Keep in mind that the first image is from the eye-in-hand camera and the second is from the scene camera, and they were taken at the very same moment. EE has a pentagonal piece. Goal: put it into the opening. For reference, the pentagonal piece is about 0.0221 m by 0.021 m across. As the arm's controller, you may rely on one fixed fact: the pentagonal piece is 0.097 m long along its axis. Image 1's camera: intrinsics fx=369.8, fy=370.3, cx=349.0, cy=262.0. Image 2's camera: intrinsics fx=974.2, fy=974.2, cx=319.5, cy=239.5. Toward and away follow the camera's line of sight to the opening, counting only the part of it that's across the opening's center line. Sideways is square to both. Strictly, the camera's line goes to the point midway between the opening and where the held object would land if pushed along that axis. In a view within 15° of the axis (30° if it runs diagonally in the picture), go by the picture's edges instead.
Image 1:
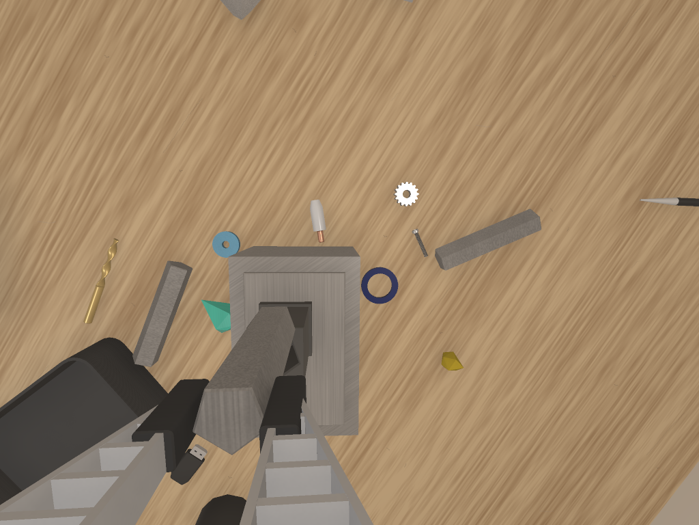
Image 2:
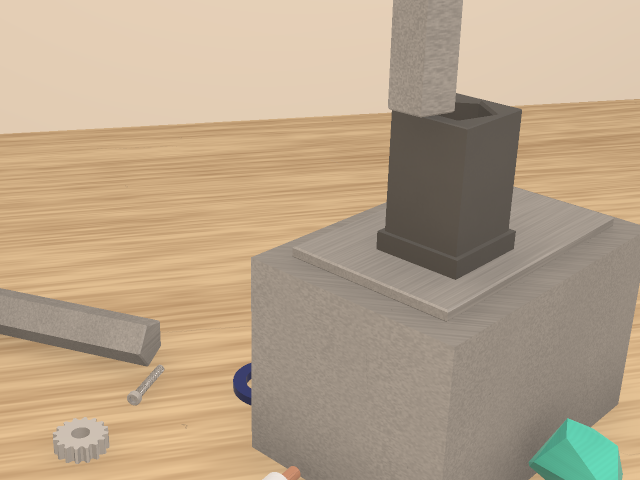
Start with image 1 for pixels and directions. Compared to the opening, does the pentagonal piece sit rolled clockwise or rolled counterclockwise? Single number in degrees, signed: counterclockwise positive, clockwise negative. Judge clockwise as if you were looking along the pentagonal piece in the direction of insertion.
1
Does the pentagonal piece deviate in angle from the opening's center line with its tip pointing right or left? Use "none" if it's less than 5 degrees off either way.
none
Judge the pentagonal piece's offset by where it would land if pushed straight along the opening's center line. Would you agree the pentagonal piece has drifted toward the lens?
Yes
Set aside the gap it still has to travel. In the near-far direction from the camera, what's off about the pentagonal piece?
It's too near the camera.
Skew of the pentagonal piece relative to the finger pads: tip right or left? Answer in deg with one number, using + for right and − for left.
0
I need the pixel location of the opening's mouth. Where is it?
[275, 356]
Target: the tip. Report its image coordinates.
[275, 323]
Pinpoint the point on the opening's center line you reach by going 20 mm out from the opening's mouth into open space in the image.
[270, 371]
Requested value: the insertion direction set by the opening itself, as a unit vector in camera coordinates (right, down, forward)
[-0.05, -0.13, 0.99]
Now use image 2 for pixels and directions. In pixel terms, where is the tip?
[421, 108]
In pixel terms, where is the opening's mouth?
[457, 108]
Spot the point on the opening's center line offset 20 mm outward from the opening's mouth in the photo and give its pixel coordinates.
[462, 52]
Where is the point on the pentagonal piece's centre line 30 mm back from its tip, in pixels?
[426, 18]
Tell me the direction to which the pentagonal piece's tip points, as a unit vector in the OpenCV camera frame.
[-0.02, 0.91, 0.40]
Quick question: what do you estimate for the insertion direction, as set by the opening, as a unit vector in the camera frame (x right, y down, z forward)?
[-0.03, 0.91, 0.41]
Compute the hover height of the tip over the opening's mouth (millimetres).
4.0 mm
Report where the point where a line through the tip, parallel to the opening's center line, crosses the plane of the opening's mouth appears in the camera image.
[420, 119]
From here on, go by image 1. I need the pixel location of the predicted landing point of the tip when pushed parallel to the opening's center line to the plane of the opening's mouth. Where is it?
[276, 321]
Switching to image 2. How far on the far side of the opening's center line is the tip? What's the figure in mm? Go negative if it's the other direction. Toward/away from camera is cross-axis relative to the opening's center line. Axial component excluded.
-16.6
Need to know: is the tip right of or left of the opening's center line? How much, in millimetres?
Left, 12.4 mm
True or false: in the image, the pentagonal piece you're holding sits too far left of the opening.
True
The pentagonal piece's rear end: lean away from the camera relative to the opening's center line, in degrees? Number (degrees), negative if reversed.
0
